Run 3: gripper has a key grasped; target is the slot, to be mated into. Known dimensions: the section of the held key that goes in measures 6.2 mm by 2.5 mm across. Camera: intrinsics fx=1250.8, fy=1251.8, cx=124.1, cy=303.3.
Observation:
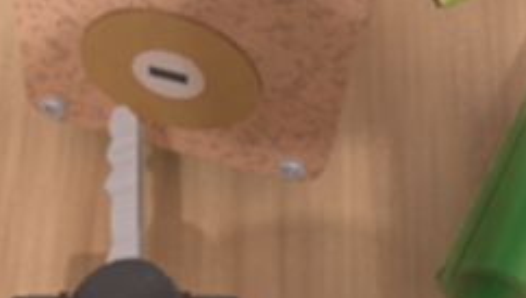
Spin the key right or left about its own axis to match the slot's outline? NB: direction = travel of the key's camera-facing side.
Right
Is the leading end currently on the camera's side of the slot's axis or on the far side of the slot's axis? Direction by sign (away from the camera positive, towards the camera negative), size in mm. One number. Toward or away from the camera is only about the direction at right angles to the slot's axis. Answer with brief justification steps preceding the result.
Leading end at [123, 110], slot at [168, 75]
Gap along the axis ≈ 9.9 mm
Pushed straight in, it lands at [140, 61]
Its miss has a component of 3.7 px towards the camera
Scale that way ≈ 3.45 px/mm
Offset = 3.7 / 3.45 = 1.1 mm
=> -1.1
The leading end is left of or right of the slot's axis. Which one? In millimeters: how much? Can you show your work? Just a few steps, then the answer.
Leading end at [123, 110], slot at [168, 75]
Gap along the axis ≈ 9.9 mm
Pushed straight in, it lands at [140, 61]
Its miss has a component of 30.7 px left
Scale that way ≈ 6.14 px/mm
Offset = 30.7 / 6.14 = 5.0 mm
=> Left, 5.0 mm
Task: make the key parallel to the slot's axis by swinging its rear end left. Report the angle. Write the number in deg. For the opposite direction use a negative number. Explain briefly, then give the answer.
Leading end at [123, 110]
30 mm back along its center line: [123, 281]
If it were straight, that would be at [65, 273]
The difference has a component of 56.9 px right
At about 6.68 px/mm, that's 56.9 / 6.68 = 8.5 mm
Its rear end leans asin(8.5 / 30) = 16° that way, so its leading end points left
=> 16
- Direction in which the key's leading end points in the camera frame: [0.00, -0.91, 0.41]
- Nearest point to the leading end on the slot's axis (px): [151, 124]
